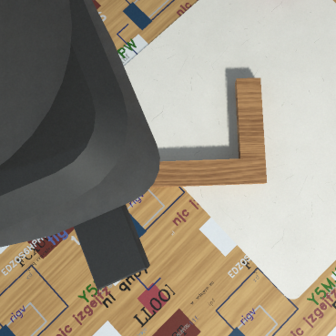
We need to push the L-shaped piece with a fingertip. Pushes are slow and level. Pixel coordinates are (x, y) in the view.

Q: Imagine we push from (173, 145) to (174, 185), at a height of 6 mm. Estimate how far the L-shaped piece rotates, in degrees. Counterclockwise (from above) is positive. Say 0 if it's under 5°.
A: 22
